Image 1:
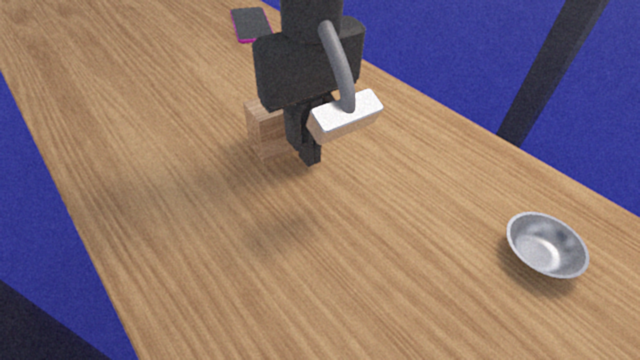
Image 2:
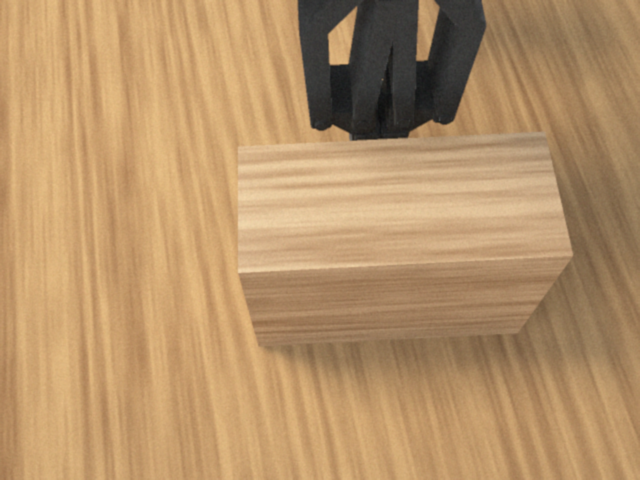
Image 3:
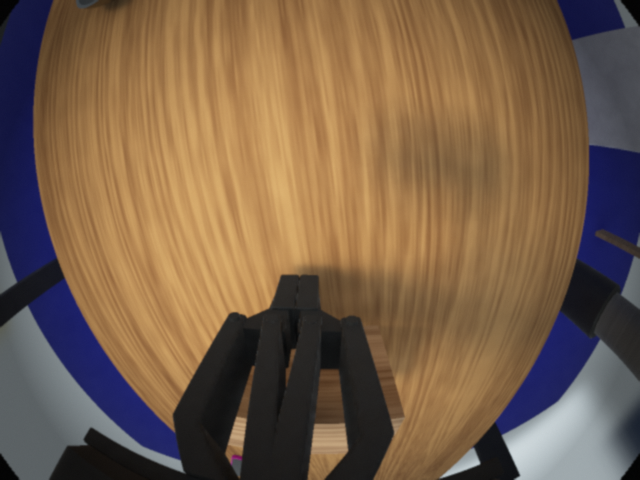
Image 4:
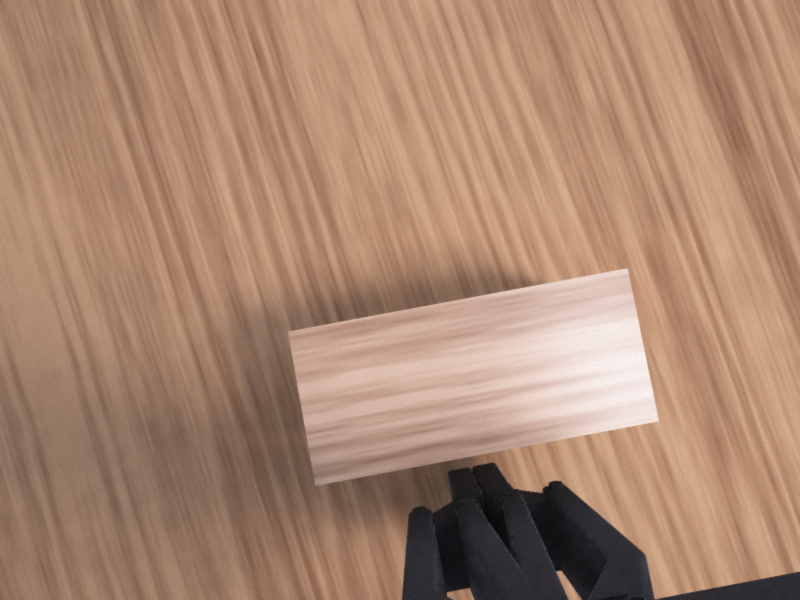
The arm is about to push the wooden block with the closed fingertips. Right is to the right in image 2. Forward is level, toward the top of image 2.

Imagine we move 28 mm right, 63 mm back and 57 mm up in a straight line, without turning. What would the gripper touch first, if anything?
The wooden block
